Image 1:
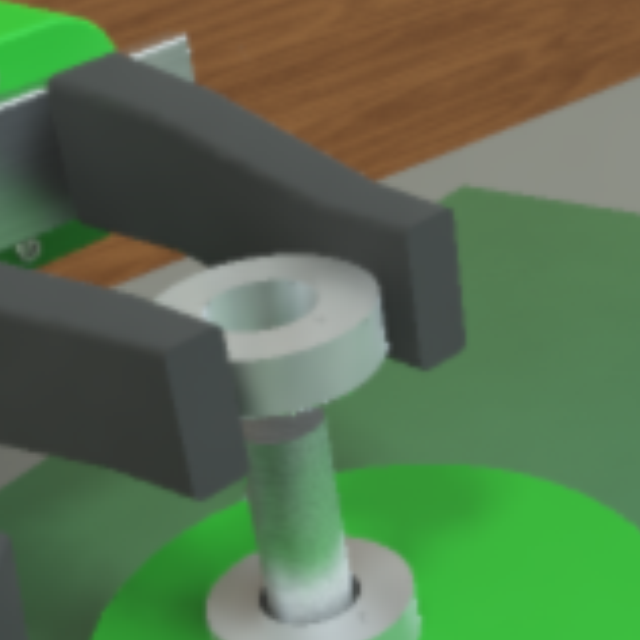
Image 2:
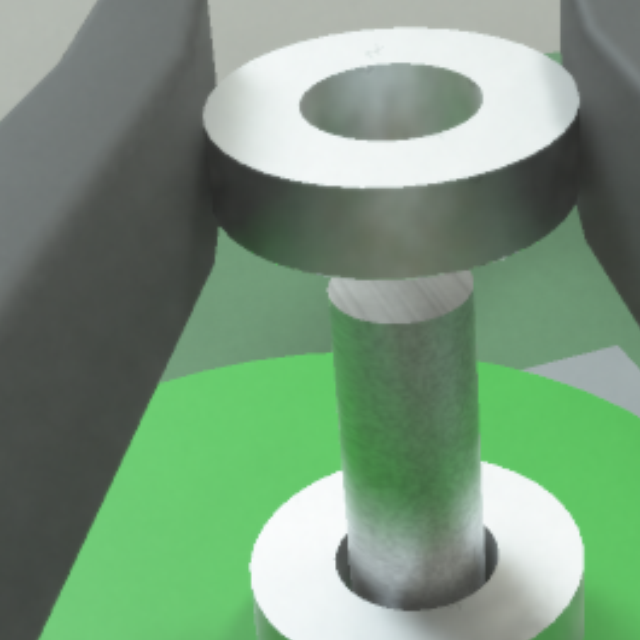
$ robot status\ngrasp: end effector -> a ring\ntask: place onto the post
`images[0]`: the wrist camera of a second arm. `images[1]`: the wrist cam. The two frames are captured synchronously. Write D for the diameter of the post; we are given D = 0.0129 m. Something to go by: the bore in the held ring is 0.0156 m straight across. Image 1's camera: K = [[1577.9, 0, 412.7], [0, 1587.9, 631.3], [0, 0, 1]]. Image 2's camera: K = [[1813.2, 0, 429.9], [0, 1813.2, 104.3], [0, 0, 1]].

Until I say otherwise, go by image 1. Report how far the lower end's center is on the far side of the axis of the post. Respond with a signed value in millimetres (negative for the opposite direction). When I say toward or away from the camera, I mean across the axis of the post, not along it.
-0.6

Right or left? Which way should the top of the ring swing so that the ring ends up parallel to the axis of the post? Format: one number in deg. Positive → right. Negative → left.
0

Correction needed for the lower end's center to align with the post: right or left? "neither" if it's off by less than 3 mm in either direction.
neither

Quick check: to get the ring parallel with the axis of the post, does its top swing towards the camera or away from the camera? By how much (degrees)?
0 degrees
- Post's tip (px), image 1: (278, 420)
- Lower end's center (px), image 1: (270, 362)
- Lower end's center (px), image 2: (396, 188)
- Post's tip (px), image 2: (400, 285)
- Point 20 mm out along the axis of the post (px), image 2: (388, 77)
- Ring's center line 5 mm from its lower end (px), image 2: (393, 136)
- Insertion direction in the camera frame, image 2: [0.04, 0.91, 0.42]
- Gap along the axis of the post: 9.2 mm
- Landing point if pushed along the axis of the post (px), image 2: (401, 281)
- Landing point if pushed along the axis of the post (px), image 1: (281, 422)
